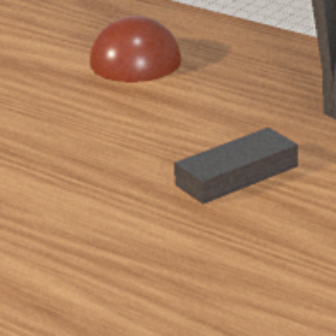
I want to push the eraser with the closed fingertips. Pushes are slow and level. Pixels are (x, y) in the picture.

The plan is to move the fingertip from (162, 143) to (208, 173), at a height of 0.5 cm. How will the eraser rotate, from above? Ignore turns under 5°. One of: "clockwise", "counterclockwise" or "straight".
counterclockwise
